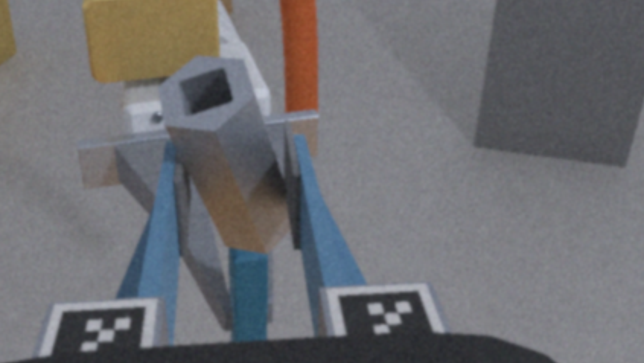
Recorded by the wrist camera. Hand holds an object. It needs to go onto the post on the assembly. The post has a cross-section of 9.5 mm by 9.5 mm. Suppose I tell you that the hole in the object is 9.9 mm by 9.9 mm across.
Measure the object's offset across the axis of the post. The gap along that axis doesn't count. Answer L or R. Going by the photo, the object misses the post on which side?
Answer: R
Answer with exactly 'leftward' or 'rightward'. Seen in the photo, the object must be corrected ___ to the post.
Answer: leftward
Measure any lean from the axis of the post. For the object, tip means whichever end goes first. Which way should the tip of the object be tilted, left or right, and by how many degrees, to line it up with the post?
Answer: Left, 12 degrees
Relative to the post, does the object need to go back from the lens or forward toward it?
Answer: Back from the lens, 8.3 mm.
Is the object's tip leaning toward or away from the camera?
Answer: It's leaning away from the camera.
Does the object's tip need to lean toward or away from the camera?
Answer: It needs to lean toward the camera.
